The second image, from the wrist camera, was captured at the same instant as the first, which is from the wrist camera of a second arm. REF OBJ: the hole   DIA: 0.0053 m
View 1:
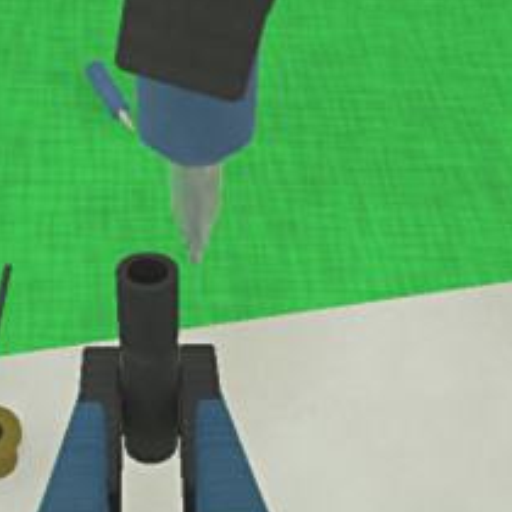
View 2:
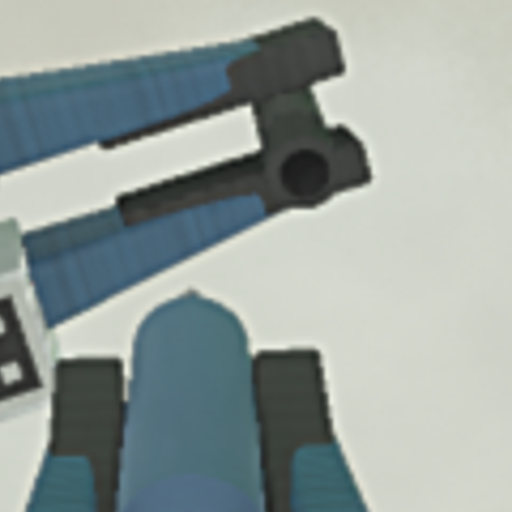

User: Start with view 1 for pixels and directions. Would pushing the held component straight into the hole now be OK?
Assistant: Not yet. Shift the held component 5.3 mm to the left and 13.8 mm further from the camera. Then slide it straight in.
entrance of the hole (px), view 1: (147, 271)
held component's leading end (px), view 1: (195, 263)
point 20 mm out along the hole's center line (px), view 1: (144, 123)
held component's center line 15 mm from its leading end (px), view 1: (196, 133)
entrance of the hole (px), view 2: (304, 173)
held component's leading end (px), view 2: (191, 290)
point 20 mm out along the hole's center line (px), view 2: (323, 236)
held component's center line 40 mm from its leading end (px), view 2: (190, 476)
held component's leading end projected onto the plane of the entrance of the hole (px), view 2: (189, 251)
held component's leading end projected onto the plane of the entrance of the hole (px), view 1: (193, 347)
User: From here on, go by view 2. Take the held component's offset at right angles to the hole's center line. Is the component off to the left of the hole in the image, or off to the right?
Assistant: It's off to the left.
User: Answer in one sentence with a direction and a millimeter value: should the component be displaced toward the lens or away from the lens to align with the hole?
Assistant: It should be displaced 6.4 mm toward the lens.
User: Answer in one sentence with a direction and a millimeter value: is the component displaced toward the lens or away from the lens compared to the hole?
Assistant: It is displaced 6.4 mm away from the lens.
